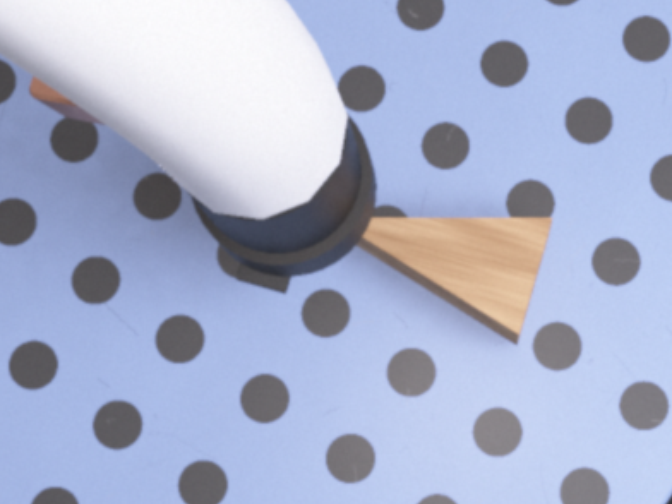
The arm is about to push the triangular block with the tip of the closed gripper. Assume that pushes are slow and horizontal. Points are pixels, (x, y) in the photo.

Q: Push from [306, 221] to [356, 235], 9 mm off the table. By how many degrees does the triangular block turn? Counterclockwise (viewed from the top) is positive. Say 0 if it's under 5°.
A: 0
